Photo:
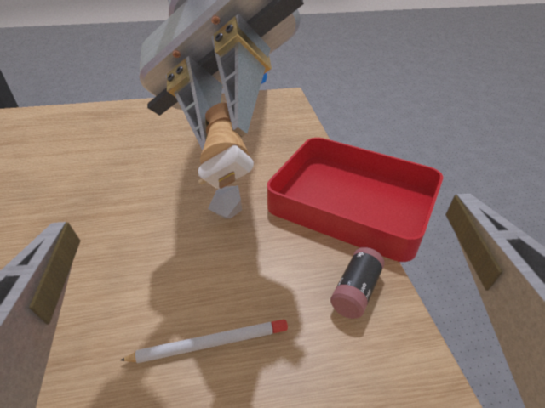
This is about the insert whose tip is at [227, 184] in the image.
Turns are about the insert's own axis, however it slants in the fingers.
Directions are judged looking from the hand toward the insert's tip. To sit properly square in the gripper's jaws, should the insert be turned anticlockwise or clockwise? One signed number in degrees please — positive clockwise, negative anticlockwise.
4
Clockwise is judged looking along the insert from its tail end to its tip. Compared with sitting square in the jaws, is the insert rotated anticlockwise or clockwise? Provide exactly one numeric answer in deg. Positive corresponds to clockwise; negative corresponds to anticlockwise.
-4
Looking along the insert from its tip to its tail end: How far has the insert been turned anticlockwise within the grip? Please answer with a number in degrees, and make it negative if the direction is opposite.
-4
